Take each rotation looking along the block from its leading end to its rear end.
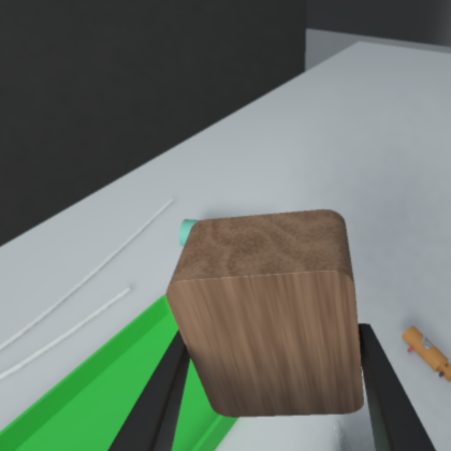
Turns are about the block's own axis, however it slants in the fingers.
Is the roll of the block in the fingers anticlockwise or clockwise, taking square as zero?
clockwise
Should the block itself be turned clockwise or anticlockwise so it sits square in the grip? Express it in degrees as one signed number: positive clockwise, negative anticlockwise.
-8.2
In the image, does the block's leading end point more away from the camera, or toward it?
away
